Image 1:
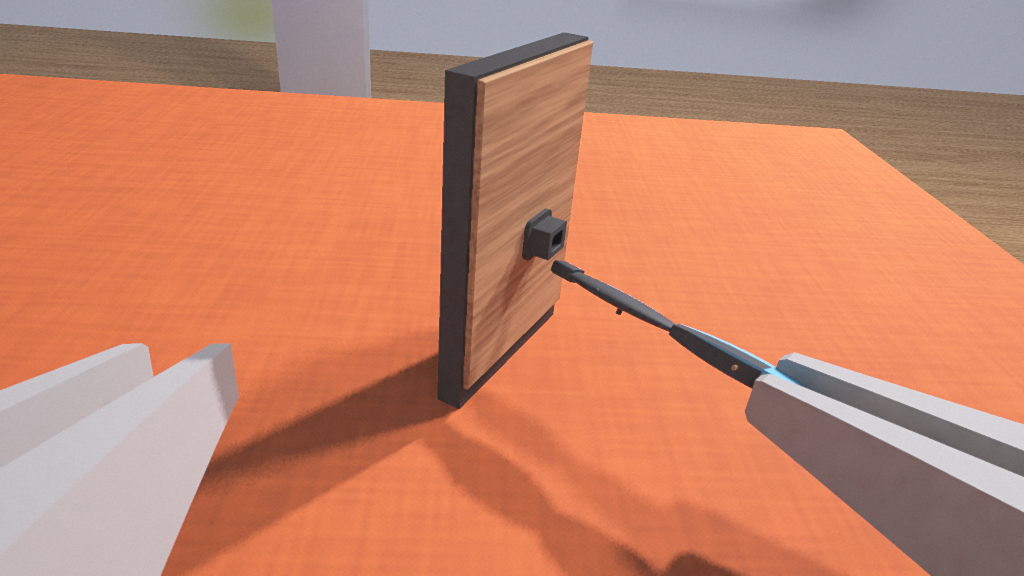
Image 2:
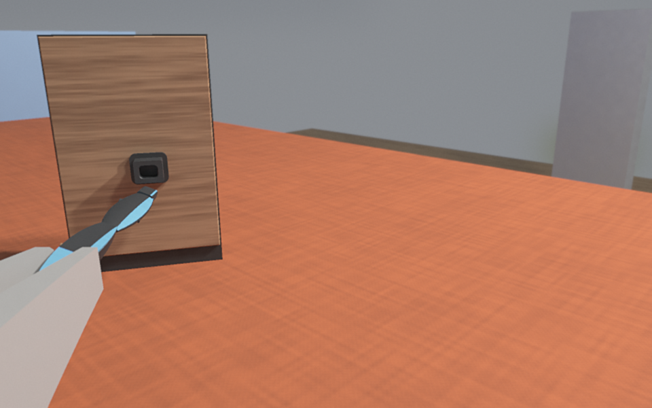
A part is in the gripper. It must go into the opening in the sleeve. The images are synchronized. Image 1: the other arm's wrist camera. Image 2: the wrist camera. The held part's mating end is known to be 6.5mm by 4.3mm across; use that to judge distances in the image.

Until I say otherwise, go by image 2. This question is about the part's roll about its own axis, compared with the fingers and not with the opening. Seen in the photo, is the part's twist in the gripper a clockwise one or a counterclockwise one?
It's a clockwise twist.
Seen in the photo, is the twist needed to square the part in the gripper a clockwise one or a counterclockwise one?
It's a counterclockwise twist.
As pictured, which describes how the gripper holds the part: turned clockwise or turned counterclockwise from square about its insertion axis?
It's held turned clockwise from square.
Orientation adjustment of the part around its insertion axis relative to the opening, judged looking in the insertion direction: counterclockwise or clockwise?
counterclockwise
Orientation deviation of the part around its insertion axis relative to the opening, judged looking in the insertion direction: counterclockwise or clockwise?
clockwise
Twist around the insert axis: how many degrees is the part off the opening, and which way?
22°, clockwise
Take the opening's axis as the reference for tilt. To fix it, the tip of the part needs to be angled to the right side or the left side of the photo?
It needs to be angled to the left side.
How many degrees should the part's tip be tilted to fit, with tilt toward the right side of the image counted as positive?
-15°
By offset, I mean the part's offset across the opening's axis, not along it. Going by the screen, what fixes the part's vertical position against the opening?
Bring it higher
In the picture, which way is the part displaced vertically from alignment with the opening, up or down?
Down
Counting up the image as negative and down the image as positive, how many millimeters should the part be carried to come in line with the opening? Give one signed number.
-8.6 mm
